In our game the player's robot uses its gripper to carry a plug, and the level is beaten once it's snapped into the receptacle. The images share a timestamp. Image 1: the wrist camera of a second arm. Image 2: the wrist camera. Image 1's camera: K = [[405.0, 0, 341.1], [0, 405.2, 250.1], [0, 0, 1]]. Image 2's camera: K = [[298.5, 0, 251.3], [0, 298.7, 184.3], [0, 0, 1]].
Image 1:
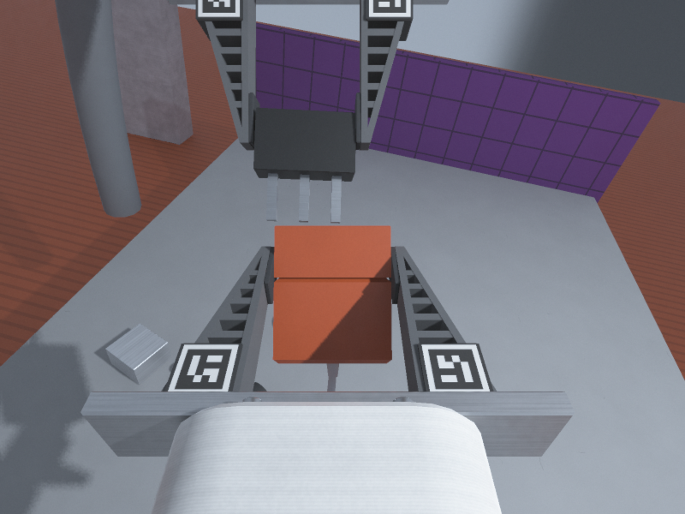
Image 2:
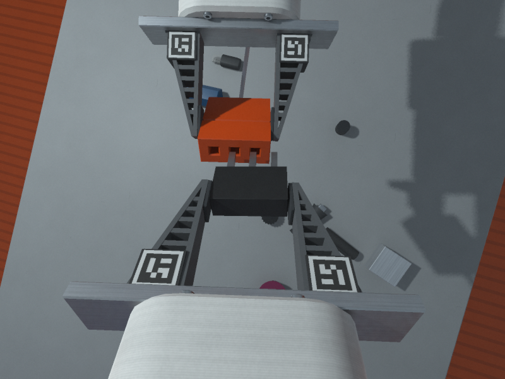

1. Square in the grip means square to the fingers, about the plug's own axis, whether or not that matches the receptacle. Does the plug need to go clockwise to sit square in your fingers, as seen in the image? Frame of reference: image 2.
Yes
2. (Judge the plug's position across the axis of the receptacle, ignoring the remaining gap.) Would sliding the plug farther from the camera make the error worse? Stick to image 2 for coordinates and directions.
No
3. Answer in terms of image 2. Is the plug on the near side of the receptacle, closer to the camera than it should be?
Yes
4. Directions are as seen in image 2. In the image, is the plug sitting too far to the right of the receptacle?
Yes
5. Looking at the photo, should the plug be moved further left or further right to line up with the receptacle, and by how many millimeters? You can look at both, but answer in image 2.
Further left, 11.1 mm
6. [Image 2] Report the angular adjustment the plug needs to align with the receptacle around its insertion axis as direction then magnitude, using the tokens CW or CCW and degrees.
CW 4
